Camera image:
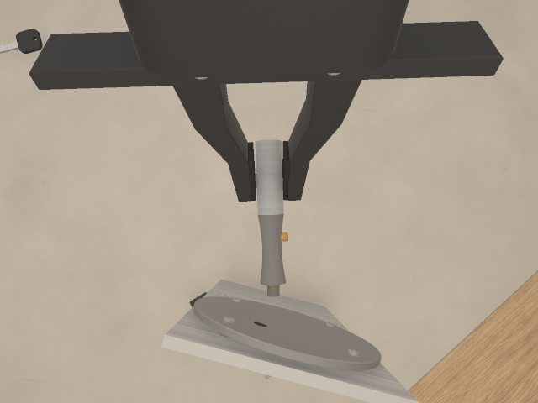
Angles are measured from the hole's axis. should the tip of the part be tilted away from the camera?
no

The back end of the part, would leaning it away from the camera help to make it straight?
Yes

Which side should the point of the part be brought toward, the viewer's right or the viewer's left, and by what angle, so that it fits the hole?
The viewer's left, 16°

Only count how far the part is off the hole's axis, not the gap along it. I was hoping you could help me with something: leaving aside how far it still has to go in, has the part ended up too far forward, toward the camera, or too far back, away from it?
forward

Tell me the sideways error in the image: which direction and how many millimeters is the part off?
Right, 2.4 mm

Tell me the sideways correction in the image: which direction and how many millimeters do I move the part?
Left, 2.4 mm
